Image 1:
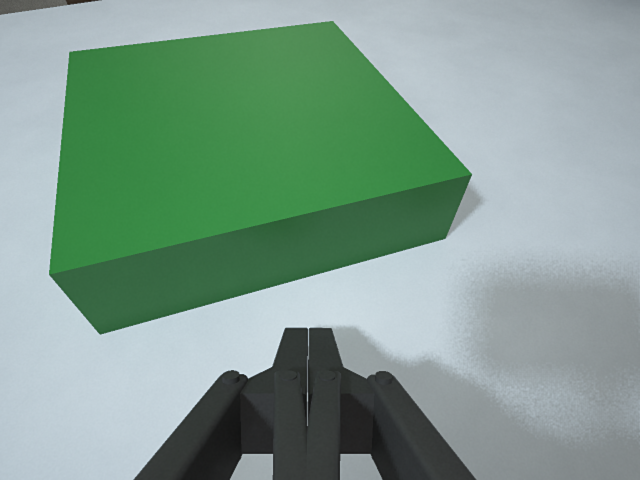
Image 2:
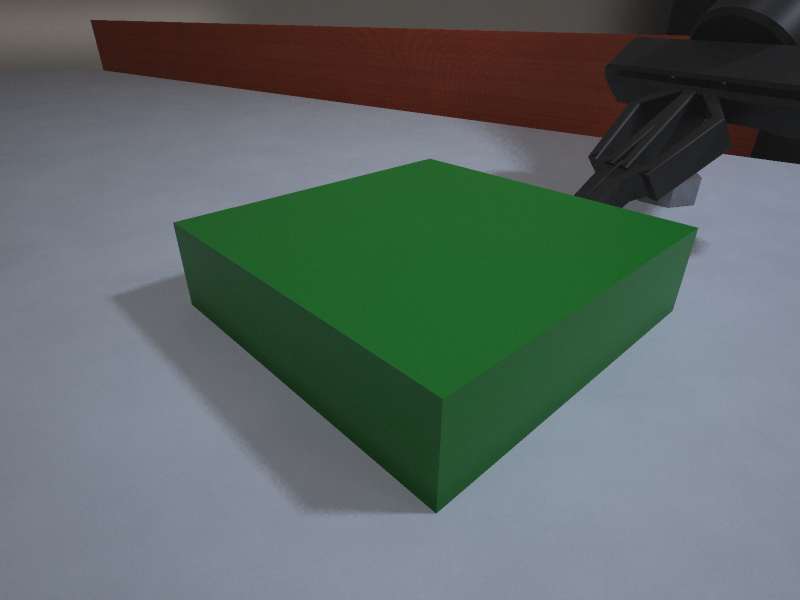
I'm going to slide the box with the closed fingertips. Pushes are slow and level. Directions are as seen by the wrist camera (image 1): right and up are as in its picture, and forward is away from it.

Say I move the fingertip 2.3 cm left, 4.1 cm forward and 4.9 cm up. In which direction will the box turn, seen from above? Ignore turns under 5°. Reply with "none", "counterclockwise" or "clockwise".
none
